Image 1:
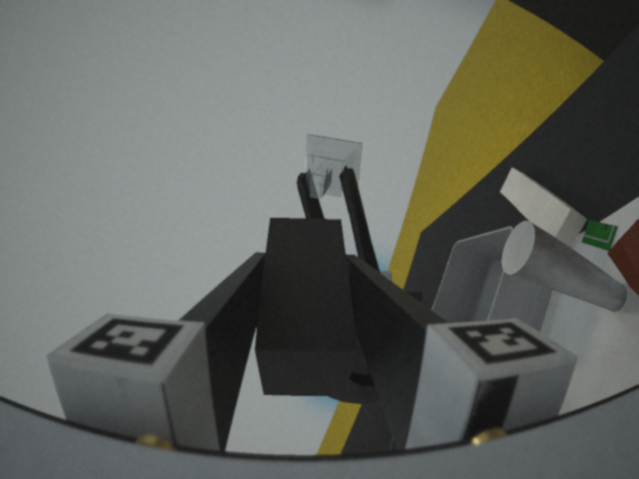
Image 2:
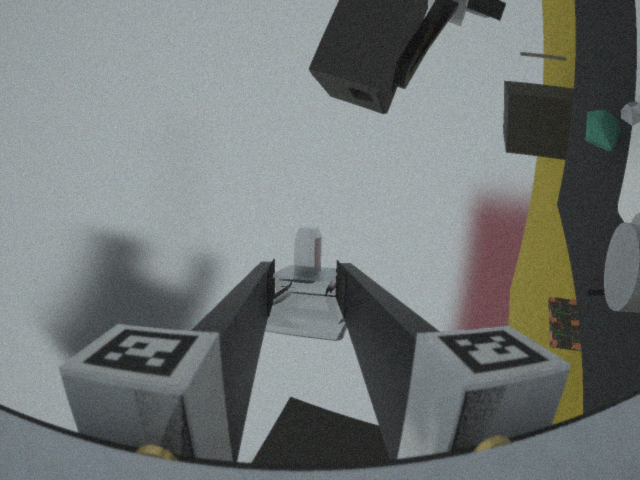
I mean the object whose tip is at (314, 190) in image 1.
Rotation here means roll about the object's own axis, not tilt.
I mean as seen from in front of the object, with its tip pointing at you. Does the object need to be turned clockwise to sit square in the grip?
No
